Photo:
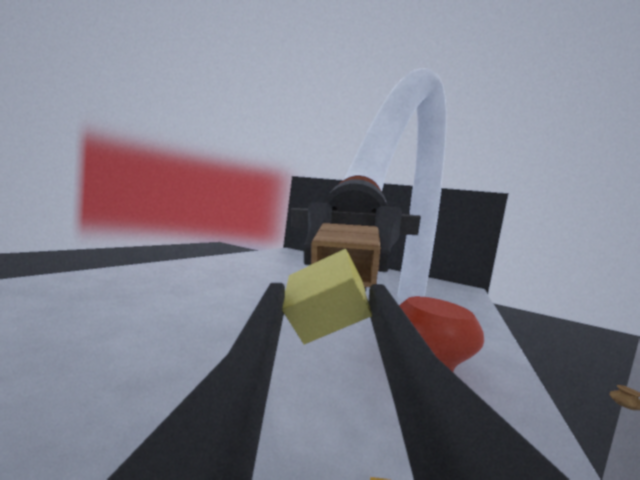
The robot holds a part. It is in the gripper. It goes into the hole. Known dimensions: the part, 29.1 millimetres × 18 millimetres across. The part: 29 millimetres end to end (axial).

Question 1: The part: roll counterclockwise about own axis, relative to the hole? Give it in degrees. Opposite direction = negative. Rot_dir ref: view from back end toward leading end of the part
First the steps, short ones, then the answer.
Across its leading end, its midline runs from x=298, y=290 to x=353, y=264
Matched to the hole, that would run from x=294, y=277 to x=356, y=278
So it's rolled about 28° counterclockwise
Answer: 28

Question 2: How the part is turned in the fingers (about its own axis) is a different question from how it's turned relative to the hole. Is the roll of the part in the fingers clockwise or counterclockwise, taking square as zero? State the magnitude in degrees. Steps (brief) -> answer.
Across its leading end, its midline runs from x=298, y=290 to x=353, y=264
Square in the fingers, that would run from x=294, y=277 to x=356, y=278
So it's rolled about 28° counterclockwise
Answer: Counterclockwise, 28°

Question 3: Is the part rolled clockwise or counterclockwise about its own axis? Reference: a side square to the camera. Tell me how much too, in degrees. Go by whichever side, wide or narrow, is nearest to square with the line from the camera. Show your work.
Across its leading end, its midline runs from x=298, y=290 to x=353, y=264
Square to the camera, that would run from x=294, y=279 to x=356, y=276
So it's rolled about 24° counterclockwise
Answer: Counterclockwise, 24°

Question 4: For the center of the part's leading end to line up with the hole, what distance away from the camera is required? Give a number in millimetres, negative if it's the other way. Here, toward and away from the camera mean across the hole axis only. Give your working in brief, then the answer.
Leading end at x=325, y=277, hole at x=344, y=264
Gap along the axis ≈ 22.9 mm
Pushed straight in, it lands at x=331, y=259
Its miss has a component of 1.9 px toward the camera
Scale that way ≈ 1.68 px/mm
Offset = 1.9 / 1.68 = 1.1 mm
Answer: 1.1

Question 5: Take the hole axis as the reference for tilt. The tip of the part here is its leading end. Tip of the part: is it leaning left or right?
Left.

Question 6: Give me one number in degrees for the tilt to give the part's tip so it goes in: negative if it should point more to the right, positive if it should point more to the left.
-9°
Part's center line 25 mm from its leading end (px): x=327, y=307
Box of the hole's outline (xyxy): [316, 245, 374, 282]
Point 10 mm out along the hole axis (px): x=342, y=272
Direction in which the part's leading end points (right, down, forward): [0.00, -0.32, 0.95]
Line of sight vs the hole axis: 24°
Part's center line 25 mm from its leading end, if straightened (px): x=315, y=306
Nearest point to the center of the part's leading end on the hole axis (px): x=340, y=284
